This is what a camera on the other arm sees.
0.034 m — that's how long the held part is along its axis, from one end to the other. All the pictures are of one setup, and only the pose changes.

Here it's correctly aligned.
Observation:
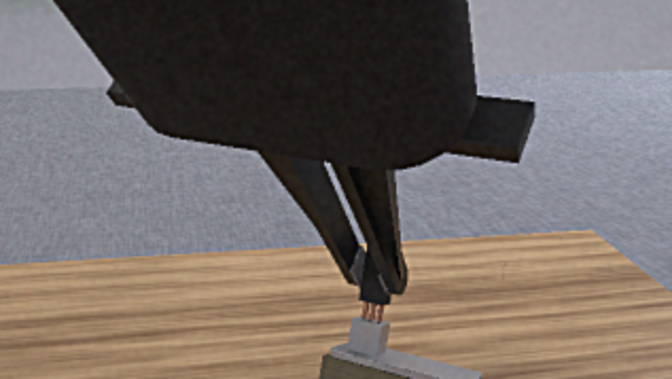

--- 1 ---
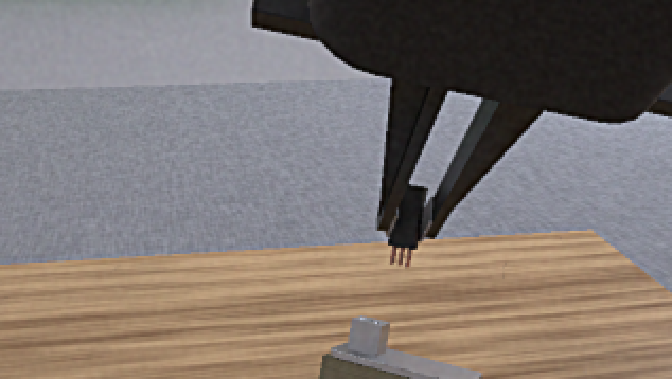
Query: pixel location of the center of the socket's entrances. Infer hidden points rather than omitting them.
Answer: (371, 320)

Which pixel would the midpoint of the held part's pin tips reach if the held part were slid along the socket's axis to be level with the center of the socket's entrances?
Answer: (390, 319)

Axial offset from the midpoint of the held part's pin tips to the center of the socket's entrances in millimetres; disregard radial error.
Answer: 24.5 mm

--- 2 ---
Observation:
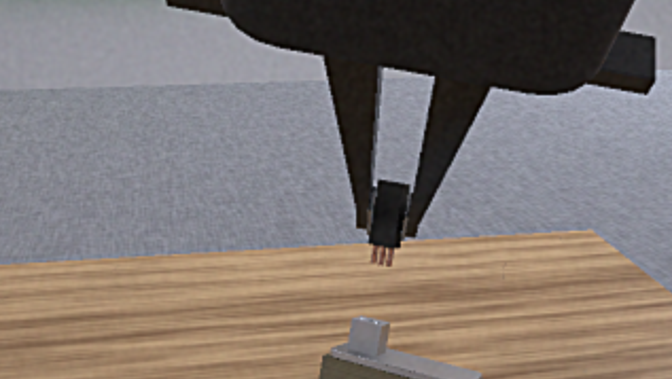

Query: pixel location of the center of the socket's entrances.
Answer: (371, 320)

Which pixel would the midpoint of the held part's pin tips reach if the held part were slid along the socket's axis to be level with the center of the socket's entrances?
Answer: (371, 320)

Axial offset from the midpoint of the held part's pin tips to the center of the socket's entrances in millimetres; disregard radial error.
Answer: 24.2 mm

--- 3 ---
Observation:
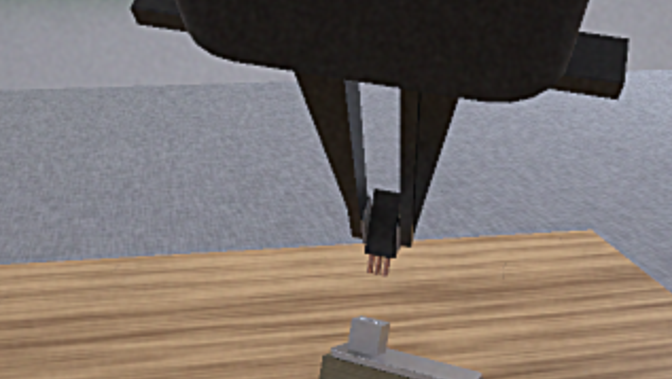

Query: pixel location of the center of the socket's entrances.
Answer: (371, 320)

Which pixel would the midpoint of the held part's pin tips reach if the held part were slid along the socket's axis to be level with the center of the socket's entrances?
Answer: (369, 321)

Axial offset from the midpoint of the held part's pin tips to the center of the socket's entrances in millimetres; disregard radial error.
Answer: 20.3 mm
